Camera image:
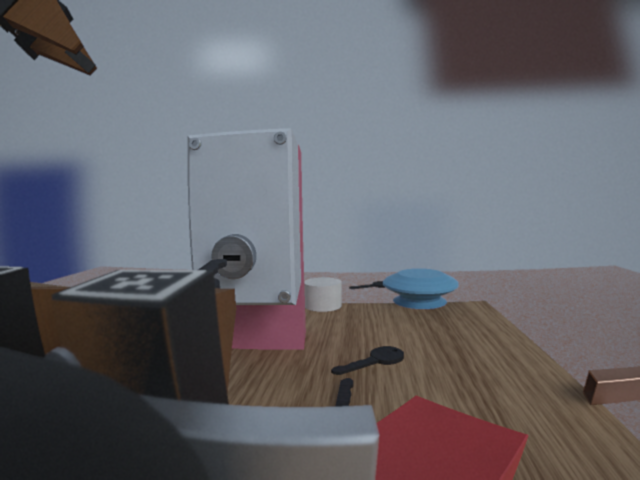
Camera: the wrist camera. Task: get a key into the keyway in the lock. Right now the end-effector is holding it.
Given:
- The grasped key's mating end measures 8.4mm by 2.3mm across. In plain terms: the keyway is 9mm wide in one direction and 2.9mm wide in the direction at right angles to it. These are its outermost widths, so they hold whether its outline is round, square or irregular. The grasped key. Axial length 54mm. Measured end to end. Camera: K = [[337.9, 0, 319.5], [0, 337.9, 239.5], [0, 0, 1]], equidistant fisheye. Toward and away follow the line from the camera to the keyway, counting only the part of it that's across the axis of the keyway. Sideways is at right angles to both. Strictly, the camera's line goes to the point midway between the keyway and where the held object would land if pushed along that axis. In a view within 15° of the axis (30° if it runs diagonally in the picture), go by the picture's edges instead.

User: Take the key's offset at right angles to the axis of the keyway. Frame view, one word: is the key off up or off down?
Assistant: up

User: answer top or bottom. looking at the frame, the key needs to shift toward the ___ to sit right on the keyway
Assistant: bottom
